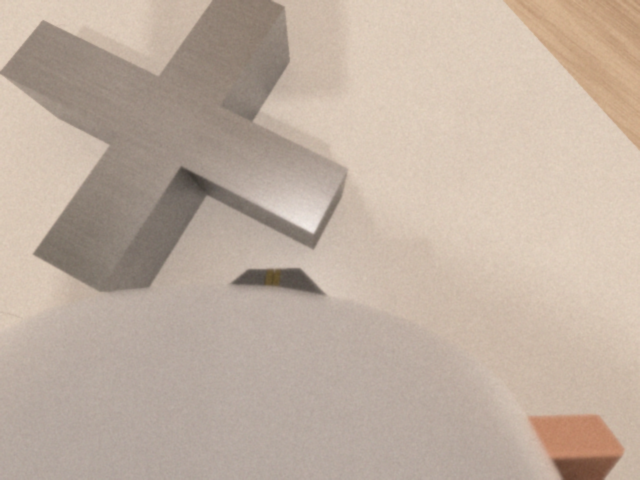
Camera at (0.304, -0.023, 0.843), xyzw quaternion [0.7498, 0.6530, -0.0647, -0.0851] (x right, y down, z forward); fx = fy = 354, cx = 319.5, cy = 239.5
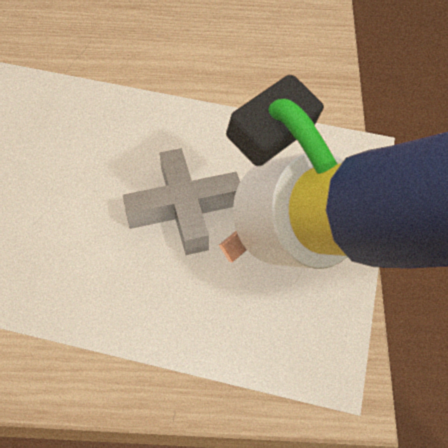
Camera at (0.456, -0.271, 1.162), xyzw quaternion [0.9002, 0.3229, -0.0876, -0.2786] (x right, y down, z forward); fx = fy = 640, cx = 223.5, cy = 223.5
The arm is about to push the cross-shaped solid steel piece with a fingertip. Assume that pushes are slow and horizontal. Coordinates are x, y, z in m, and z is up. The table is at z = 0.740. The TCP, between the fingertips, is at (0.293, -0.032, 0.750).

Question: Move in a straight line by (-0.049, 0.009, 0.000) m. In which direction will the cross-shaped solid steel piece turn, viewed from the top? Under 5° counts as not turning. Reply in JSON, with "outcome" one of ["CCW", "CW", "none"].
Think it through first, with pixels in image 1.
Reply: The push goes from (275, 282) to (287, 111).
In image 1, it goes mostly up.
The center of mass is at (184, 140).
The push's line passes right of the center of mass.
Pushing up, right of the center of mass, turns it counterclockwise.
Answer: {"outcome": "CCW"}
